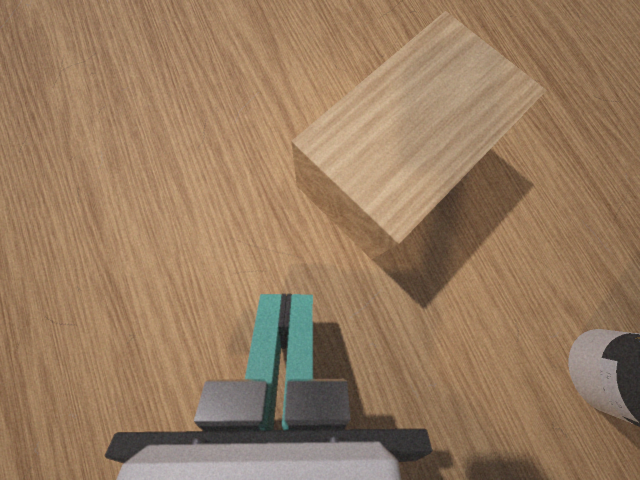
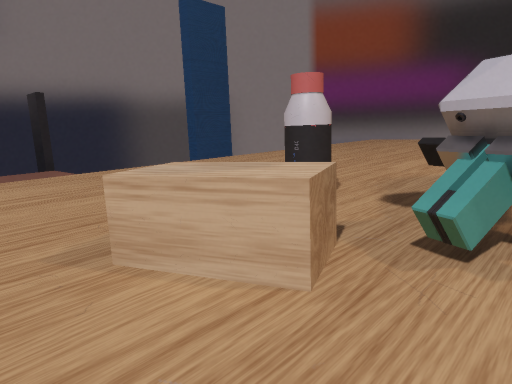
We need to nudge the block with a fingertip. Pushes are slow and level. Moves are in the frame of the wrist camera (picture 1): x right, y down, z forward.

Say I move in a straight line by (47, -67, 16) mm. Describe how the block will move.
It slides along with almost no turn.
